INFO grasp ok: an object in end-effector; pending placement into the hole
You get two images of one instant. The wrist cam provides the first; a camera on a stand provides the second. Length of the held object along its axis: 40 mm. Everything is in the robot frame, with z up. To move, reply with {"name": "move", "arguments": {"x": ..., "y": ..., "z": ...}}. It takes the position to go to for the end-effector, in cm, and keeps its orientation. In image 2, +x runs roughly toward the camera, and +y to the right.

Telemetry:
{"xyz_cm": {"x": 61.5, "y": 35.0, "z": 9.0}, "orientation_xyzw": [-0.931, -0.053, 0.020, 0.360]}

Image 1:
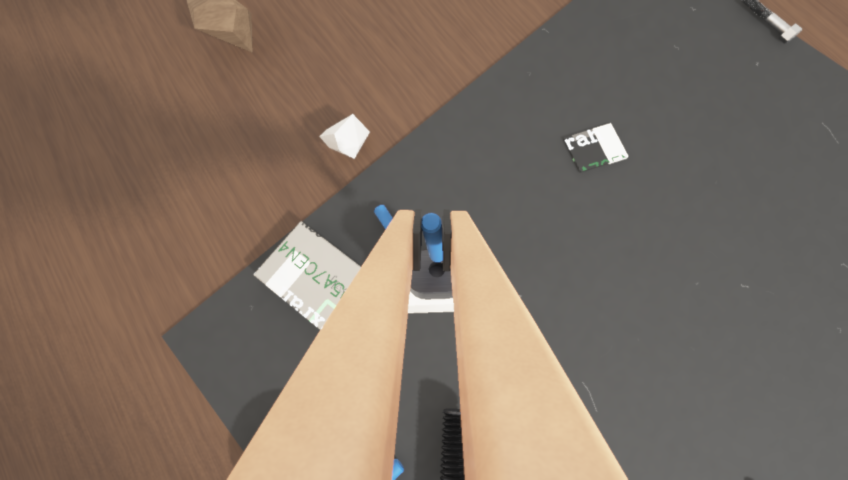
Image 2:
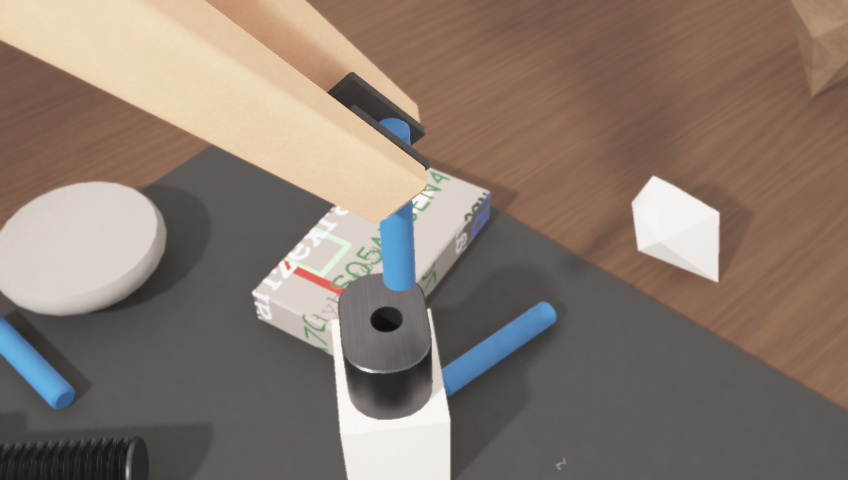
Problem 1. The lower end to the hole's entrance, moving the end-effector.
{"name": "move", "arguments": {"x": 61.5, "y": 34.7, "z": 7.8}}
